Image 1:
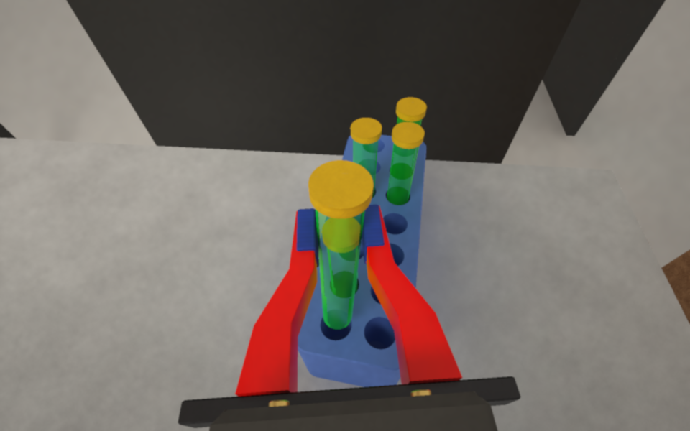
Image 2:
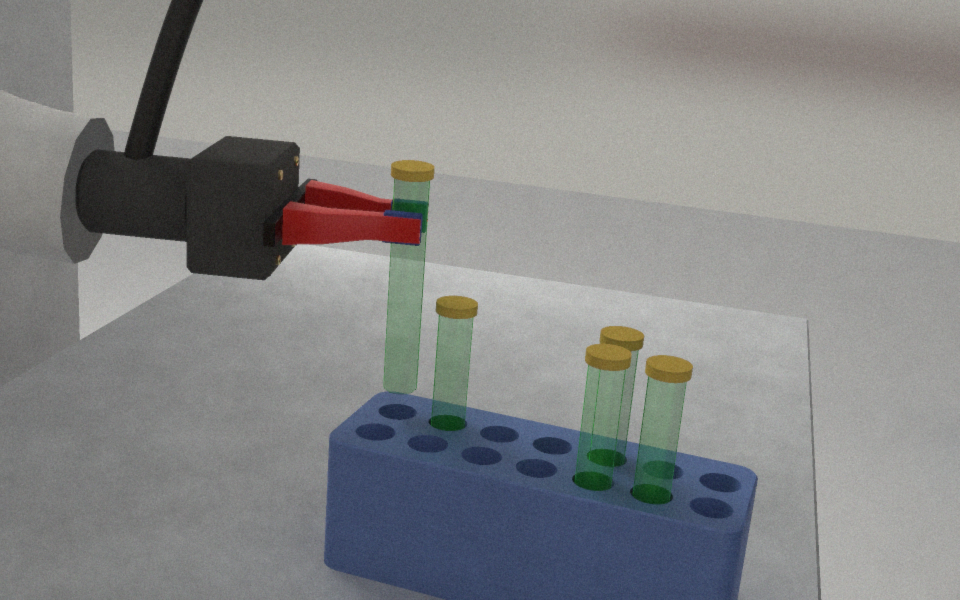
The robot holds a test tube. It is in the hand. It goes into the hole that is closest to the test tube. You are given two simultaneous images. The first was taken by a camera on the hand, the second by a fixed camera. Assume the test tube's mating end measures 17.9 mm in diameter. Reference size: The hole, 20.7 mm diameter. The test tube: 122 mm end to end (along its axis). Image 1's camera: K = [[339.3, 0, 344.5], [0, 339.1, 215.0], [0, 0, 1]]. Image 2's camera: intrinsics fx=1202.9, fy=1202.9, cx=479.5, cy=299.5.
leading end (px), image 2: (400, 388)
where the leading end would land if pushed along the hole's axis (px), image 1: (338, 323)
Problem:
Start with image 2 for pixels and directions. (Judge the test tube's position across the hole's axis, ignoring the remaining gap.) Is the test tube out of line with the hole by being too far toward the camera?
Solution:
Yes
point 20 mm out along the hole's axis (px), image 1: (334, 313)
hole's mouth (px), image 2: (397, 411)
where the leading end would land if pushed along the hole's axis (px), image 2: (398, 413)
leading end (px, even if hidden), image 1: (337, 315)
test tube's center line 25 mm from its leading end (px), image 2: (402, 344)
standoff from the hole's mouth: 14.6 mm
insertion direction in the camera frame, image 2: [-0.08, 0.95, 0.32]
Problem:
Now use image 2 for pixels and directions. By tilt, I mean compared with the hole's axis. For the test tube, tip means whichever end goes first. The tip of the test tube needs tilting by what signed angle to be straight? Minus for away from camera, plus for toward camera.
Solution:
+3°
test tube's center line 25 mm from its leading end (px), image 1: (338, 299)
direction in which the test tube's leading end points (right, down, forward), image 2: [-0.08, 0.93, 0.36]
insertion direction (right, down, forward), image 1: [0.02, 0.59, 0.81]
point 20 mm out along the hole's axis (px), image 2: (399, 377)
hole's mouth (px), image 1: (336, 324)
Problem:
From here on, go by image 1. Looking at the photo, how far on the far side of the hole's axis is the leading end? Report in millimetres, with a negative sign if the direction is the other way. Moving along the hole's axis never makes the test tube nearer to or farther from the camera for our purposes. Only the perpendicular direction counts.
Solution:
0.5
